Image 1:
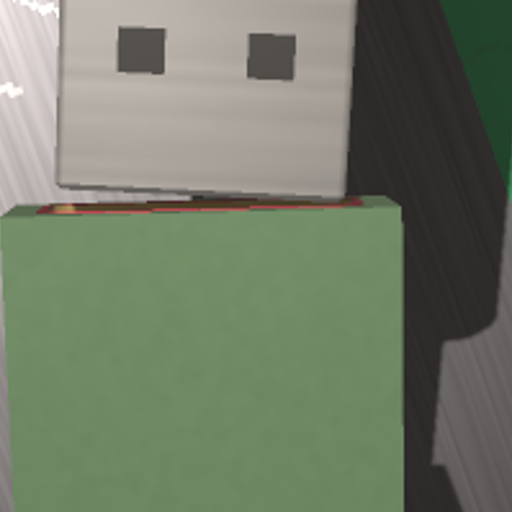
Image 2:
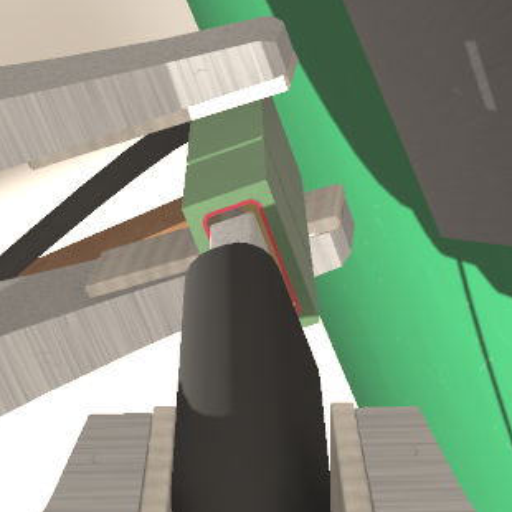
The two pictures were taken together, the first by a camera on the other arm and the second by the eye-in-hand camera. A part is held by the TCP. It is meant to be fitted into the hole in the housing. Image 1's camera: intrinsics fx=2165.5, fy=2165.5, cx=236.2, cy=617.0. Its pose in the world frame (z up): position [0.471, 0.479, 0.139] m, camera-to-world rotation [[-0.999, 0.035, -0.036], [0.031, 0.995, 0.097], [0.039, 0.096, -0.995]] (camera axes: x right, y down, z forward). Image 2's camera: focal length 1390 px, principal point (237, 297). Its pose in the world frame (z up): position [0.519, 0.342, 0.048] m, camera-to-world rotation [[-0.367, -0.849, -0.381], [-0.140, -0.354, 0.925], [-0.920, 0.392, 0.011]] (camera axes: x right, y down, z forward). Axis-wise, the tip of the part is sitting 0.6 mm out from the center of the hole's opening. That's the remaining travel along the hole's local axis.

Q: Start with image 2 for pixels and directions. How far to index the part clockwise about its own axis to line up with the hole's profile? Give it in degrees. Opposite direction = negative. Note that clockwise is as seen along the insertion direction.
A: 0

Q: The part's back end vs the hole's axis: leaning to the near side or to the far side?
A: Far side

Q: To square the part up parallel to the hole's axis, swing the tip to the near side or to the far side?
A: Far side
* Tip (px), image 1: (200, 192)
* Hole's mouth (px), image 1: (200, 205)
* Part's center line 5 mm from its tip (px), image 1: (205, 70)
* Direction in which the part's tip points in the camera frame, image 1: [-0.05, 0.96, 0.27]
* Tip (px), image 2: (252, 268)
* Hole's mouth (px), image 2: (252, 266)
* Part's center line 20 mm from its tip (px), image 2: (254, 375)
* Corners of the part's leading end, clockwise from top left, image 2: (209, 224), (253, 210), (293, 311), (251, 325)
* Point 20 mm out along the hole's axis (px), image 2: (254, 356)
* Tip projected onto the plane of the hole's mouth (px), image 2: (252, 266)
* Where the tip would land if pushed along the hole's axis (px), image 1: (200, 205)
